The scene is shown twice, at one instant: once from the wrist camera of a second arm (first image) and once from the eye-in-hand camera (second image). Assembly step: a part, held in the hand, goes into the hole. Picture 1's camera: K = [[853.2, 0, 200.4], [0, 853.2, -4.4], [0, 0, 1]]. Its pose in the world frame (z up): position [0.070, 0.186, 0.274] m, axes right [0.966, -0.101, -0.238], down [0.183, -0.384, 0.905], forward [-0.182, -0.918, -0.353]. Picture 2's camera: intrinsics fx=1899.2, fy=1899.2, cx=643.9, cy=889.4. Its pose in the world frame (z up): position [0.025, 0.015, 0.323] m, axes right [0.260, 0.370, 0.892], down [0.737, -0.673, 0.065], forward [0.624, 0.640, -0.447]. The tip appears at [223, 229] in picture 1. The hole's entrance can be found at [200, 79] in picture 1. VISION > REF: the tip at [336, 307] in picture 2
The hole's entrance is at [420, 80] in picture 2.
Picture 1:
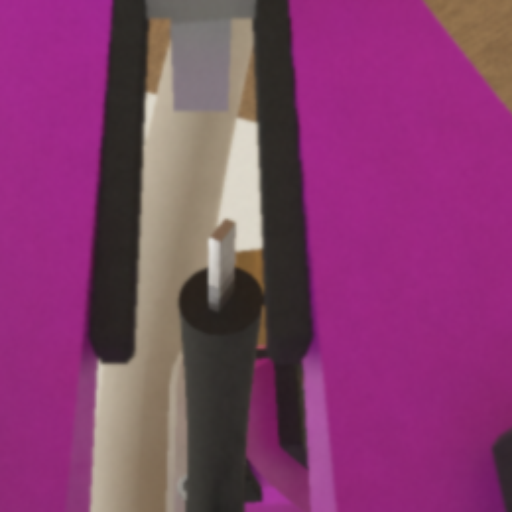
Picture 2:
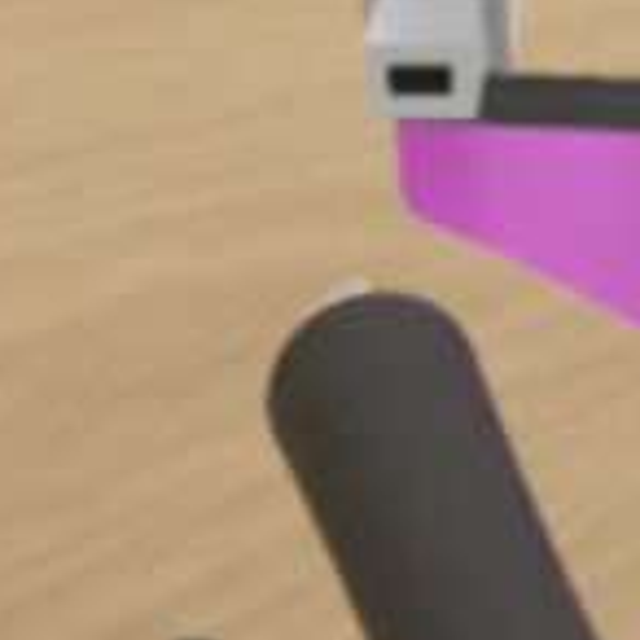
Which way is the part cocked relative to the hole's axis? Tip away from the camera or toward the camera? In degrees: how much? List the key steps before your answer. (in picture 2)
Tip at [336, 307]
30 mm back along its center line: [463, 601]
If it were straight, that would be at [246, 624]
The difference has a component of 67.3 px toward the camera
At about 21.67 px/mm, that's 67.3 / 21.67 = 3.1 mm
Its rear end leans asin(3.1 / 30) = 6° that way, so its tip points away from the camera
=> away, 6°
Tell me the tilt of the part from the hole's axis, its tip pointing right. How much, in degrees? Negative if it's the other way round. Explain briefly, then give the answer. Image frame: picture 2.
Tip at [336, 307]
30 mm back along its center line: [463, 601]
If it were straight, that would be at [246, 624]
The difference has a component of 201.9 px right
At about 26.05 px/mm, that's 201.9 / 26.05 = 7.8 mm
Its rear end leans asin(7.8 / 30) = 15° that way, so its tip points left
=> -15
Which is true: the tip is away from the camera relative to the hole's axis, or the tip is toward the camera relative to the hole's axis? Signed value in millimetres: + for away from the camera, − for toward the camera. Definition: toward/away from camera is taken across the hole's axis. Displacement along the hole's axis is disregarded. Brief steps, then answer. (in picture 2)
Picture 2: tip at [336, 307], hole at [420, 80]
Picture 1: tip at [223, 229], hole at [200, 79]
Let g be the gap along the axis, d the offset away from picture 2's camera, and s the offset to the right in picture 2
s ≈ -1.1 mm
In picture 2 it looks 11.5 mm out along the axis: 0.31 g + 0.95 d + 0.01 s = 11.5
In picture 1 it looks 16.3 mm out along the axis: 0.63 g - 0.26 d + 0.73 s = 16.3
Solving: g = 28.3 mm, d = 2.9 mm
=> 2.9
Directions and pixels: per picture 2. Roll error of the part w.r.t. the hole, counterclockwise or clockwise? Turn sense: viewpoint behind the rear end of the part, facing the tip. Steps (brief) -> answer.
Across its tip, its midline runs from [308, 328] to [365, 285]
Matched to the hole, that would run from [300, 311] to [372, 302]
So it's rolled about 30° counterclockwise
=> counterclockwise
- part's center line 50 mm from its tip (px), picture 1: [215, 501]
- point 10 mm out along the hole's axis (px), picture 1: [200, 148]
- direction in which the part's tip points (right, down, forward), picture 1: [0.01, -0.88, -0.48]
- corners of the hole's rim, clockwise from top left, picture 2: [384, 64], [452, 63], [455, 97], [387, 97]
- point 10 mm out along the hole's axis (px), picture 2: [405, 136]
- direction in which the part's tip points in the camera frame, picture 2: [-0.28, -0.61, 0.74]
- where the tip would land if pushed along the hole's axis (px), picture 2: [389, 121]
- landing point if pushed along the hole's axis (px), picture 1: [229, 59]
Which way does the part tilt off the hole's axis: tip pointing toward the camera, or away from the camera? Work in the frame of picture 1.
away
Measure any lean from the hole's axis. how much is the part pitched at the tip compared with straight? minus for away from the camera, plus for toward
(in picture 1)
-16°
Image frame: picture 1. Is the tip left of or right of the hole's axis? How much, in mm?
right, 2.4 mm
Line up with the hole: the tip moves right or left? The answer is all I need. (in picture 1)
left
